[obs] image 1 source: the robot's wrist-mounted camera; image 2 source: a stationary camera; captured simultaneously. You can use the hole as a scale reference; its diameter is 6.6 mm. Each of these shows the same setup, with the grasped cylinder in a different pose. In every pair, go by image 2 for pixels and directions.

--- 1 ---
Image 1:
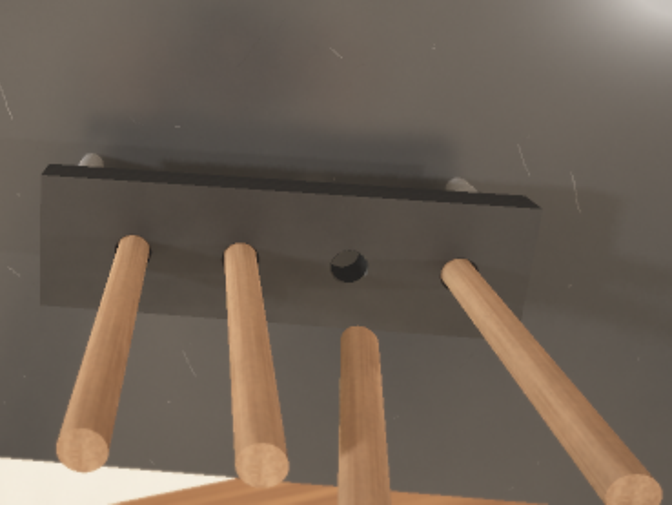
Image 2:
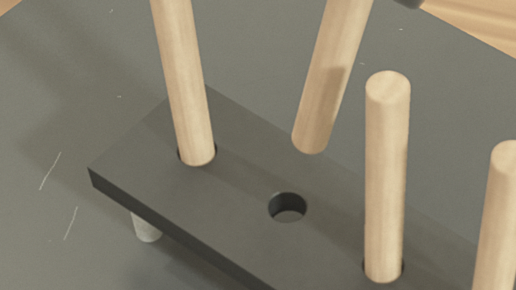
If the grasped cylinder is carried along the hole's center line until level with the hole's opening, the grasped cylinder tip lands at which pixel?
[312, 187]
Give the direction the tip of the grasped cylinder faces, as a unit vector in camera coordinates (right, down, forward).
[-0.23, 0.45, 0.86]

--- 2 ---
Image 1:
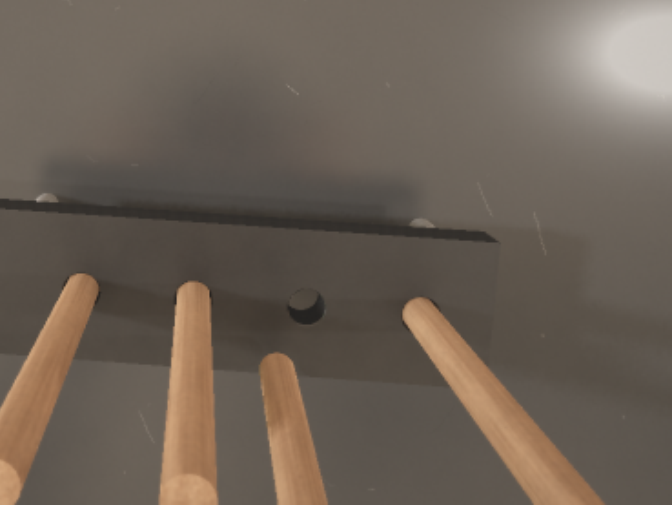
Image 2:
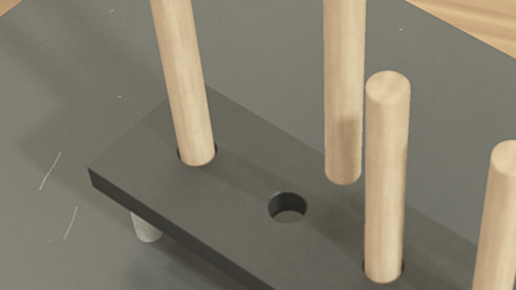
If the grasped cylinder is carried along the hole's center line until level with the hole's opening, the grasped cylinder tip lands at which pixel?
[343, 189]
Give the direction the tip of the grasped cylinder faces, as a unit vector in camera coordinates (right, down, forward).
[-0.06, 0.57, 0.82]

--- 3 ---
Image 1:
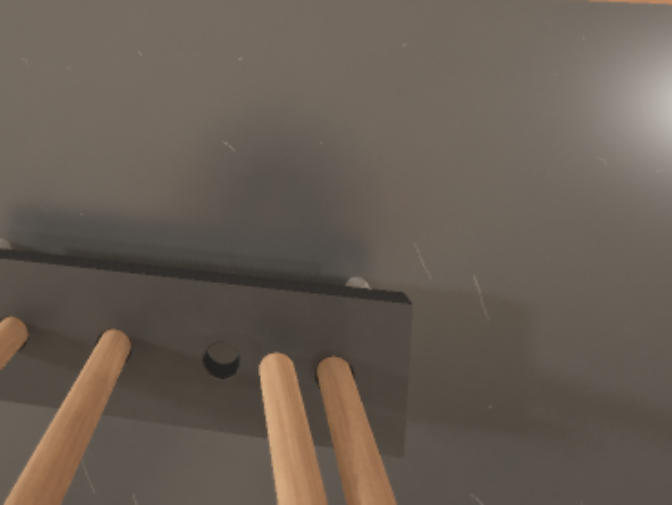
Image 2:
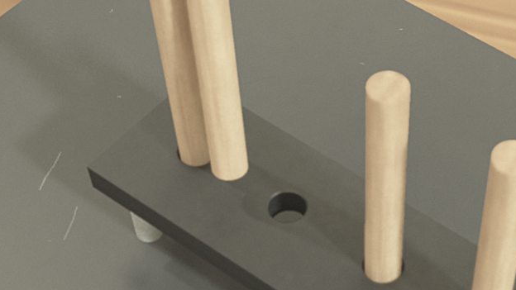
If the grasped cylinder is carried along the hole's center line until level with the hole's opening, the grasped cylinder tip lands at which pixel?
[233, 190]
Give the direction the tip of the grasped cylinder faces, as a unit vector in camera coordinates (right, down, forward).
[-0.03, 0.67, 0.75]

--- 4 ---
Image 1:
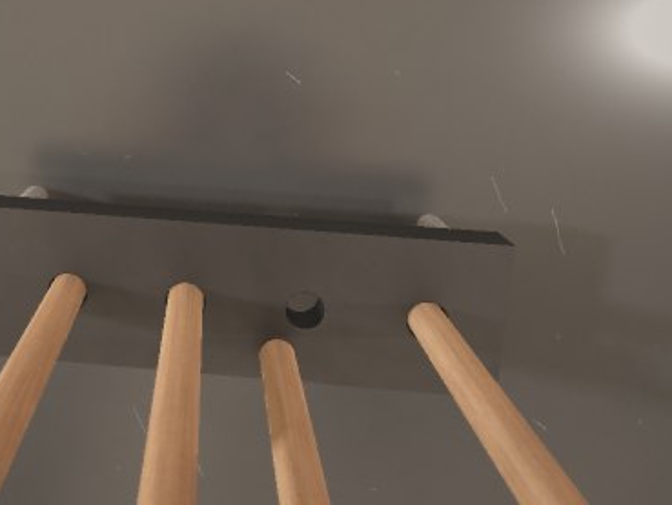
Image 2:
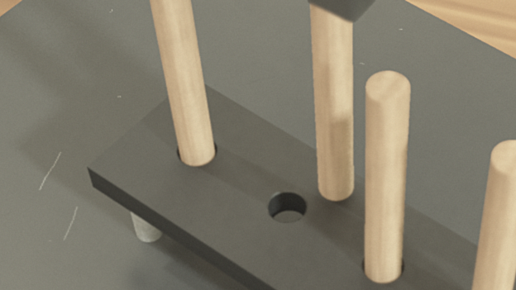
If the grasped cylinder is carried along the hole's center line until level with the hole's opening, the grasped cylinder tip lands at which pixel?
[336, 187]
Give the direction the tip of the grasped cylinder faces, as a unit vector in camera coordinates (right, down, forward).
[-0.04, 0.58, 0.81]

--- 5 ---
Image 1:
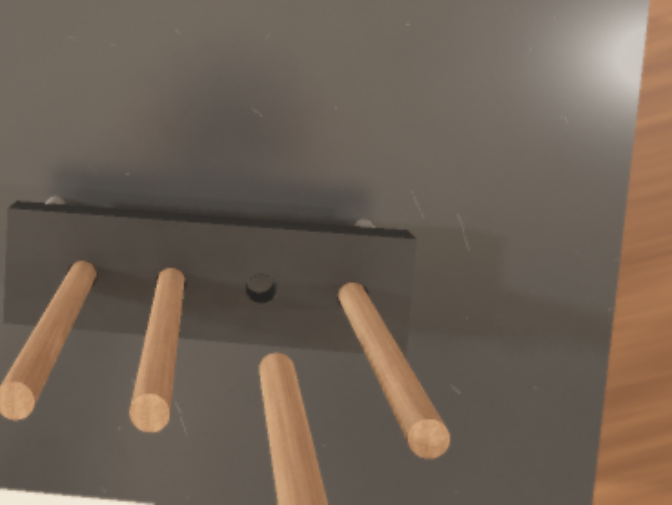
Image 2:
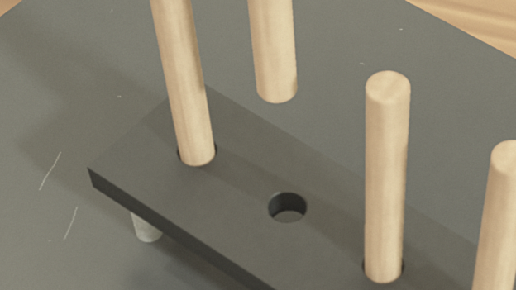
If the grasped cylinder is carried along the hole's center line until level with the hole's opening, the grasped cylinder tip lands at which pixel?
[287, 206]
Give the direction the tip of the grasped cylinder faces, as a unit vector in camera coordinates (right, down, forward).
[-0.04, 0.58, 0.81]
